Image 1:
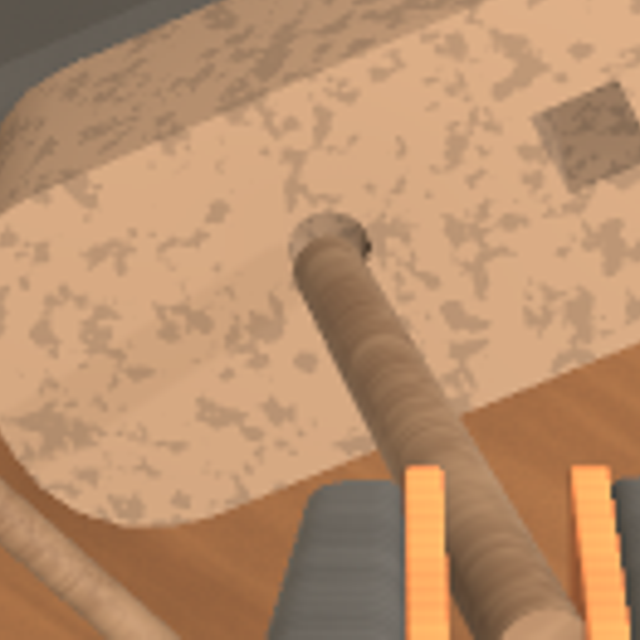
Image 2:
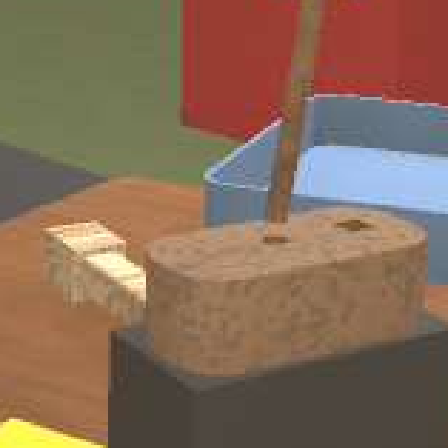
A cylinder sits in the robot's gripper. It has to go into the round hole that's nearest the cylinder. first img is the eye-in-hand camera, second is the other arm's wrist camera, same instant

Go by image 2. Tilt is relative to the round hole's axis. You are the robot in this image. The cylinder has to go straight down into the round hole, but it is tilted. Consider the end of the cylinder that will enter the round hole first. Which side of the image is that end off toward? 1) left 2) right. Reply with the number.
1

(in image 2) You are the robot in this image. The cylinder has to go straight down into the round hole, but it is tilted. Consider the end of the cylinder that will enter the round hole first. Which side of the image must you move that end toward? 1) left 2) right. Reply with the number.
2

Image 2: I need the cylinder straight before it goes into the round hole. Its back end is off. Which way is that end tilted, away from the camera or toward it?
Away from the camera.
